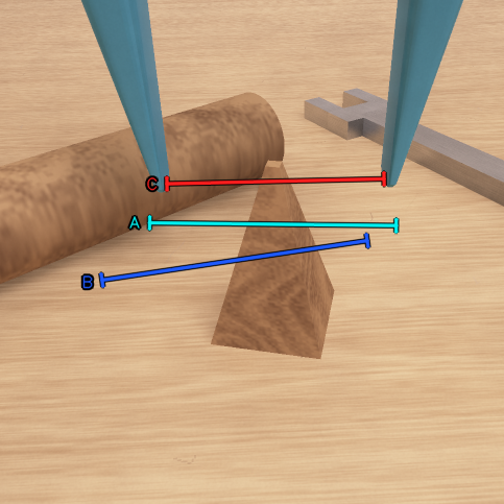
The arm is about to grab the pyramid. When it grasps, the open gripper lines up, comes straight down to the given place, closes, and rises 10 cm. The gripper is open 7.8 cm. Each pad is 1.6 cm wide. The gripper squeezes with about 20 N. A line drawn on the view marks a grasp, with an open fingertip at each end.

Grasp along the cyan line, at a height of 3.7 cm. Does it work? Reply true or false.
true
